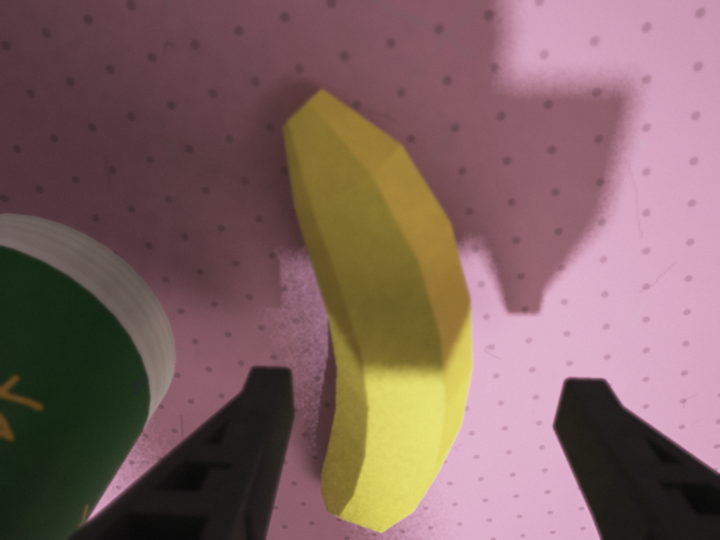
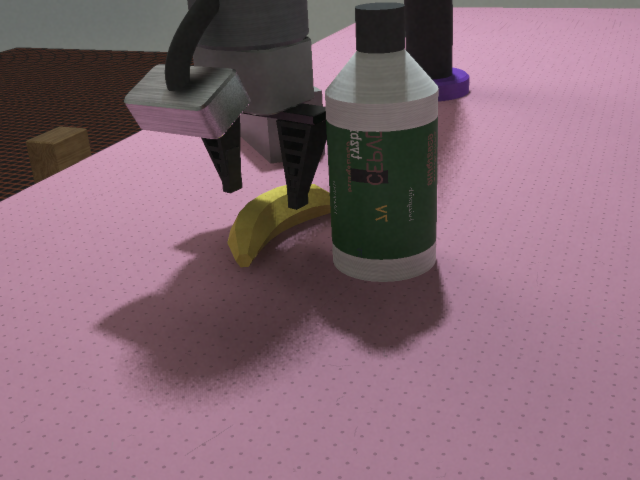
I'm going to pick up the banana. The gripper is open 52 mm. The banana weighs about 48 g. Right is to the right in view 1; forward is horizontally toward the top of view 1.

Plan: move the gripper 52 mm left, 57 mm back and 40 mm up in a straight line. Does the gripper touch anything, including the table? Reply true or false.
true
